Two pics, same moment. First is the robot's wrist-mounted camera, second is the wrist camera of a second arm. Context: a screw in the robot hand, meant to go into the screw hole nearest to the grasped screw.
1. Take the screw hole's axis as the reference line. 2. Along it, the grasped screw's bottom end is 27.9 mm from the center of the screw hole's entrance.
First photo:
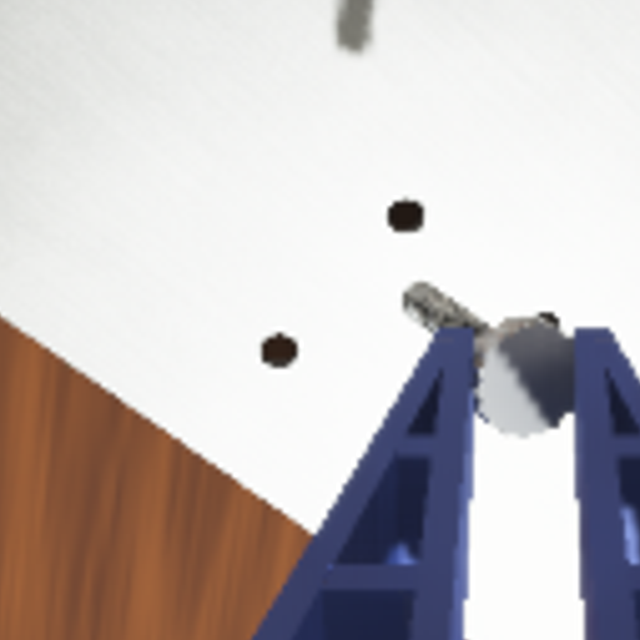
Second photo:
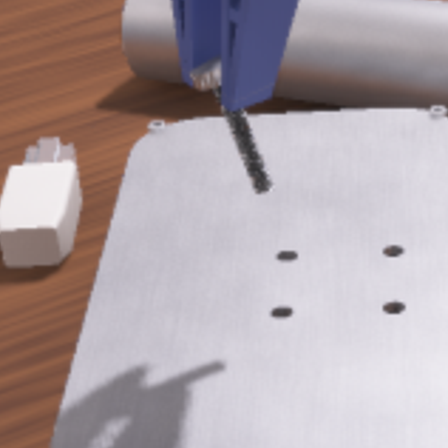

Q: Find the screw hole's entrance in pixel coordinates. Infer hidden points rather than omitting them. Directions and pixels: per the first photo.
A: (406, 216)

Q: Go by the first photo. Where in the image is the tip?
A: (417, 300)

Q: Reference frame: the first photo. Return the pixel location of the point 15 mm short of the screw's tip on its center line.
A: (479, 344)

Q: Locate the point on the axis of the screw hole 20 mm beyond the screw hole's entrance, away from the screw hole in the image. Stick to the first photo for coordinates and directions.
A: (419, 285)

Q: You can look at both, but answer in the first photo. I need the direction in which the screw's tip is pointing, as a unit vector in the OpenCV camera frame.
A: [-0.42, -0.18, 0.89]

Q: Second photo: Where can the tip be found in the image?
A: (264, 190)

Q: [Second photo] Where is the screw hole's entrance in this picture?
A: (281, 312)

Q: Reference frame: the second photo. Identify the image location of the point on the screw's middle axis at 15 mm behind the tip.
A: (235, 117)

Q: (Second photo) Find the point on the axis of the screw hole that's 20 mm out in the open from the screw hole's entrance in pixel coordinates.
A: (273, 223)

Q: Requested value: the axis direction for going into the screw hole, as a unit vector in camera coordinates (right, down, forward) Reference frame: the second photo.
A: [0.08, 0.80, 0.60]

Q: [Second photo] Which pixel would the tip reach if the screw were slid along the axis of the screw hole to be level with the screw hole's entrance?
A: (276, 317)

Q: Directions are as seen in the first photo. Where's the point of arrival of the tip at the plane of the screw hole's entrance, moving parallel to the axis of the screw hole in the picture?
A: (399, 200)

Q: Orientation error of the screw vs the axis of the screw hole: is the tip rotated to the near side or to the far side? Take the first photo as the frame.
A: Far side

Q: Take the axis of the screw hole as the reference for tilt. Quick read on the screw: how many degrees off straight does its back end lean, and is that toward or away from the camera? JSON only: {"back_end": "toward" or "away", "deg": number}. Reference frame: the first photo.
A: {"back_end": "toward", "deg": 5}

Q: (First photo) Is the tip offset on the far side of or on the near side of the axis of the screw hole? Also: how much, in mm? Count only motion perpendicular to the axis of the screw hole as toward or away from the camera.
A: 2 mm to the near side

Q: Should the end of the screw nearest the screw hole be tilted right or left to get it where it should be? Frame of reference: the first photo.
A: right

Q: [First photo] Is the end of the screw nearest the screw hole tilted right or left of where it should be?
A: left
